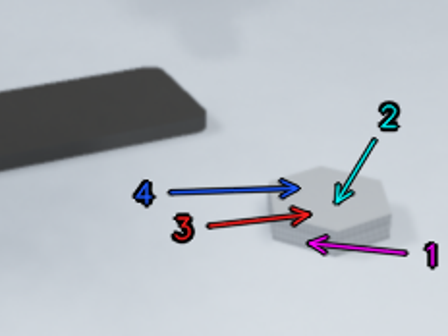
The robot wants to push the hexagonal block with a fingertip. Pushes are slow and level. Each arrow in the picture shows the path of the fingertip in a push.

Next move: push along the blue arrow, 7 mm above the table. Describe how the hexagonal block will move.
It slides, and turns clockwise by about 25° (seen from above).

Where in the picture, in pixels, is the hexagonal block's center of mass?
(328, 209)

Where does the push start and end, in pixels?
From (170, 192) to (297, 188)
